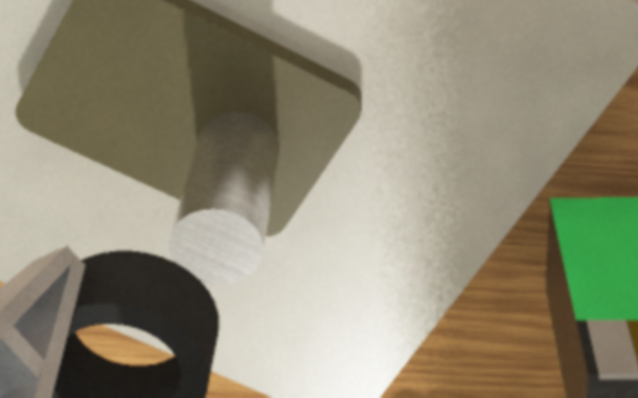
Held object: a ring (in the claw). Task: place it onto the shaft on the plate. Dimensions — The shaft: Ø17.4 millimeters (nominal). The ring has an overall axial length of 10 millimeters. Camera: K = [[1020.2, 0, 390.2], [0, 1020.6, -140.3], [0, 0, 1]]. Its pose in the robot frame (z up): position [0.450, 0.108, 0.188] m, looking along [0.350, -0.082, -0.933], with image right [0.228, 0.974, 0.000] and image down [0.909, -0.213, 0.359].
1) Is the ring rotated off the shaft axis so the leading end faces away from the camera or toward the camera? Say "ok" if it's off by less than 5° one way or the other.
ok
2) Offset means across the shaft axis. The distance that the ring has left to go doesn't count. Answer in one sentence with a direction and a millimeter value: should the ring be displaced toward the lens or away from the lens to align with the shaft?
It should be displaced 16.3 mm away from the lens.
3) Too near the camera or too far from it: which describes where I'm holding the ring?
Too near the camera.
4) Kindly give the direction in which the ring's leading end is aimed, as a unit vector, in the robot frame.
[0.00, 0.00, -1.00]
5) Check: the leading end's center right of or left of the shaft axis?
Left
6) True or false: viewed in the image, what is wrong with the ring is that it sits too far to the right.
False
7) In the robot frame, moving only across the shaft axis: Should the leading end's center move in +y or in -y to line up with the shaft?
+y
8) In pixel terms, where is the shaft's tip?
x=216, y=247
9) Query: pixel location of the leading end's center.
x=133, y=318
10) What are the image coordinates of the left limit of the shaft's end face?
x=169, y=237
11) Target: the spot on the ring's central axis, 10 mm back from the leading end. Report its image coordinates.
x=115, y=375
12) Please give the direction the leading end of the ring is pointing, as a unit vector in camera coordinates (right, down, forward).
[0.00, -0.36, 0.93]
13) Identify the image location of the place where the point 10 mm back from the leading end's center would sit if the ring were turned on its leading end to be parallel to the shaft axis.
x=115, y=375
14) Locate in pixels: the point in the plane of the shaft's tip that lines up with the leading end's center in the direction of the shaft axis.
x=179, y=164
